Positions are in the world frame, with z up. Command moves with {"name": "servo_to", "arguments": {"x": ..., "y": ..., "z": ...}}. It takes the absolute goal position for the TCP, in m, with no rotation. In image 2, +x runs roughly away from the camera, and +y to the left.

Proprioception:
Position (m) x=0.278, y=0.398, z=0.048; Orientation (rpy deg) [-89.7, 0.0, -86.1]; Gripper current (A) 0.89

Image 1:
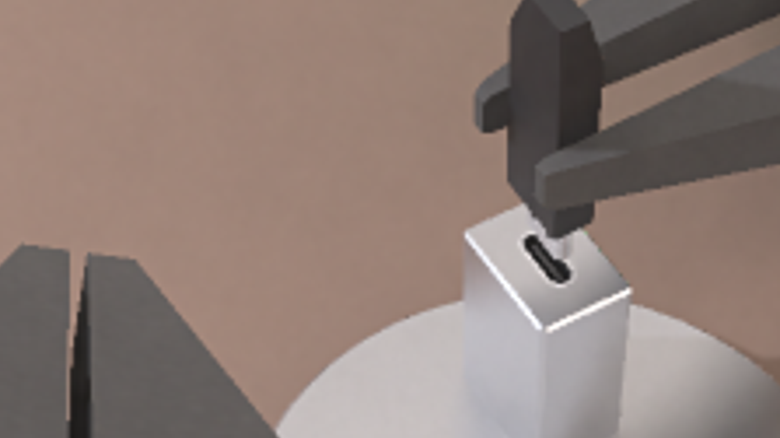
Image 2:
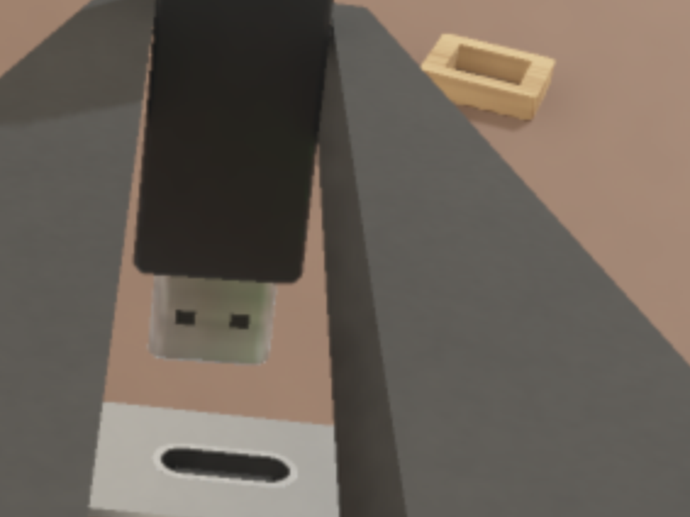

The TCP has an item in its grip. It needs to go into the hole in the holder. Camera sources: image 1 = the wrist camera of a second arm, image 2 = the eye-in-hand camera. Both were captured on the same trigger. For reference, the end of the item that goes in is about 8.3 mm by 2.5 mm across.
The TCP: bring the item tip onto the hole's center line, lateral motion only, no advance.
{"name": "servo_to", "arguments": {"x": 0.277, "y": 0.396, "z": 0.048}}
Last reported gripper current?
0.89 A
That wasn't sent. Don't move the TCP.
{"name": "servo_to", "arguments": {"x": 0.278, "y": 0.398, "z": 0.048}}
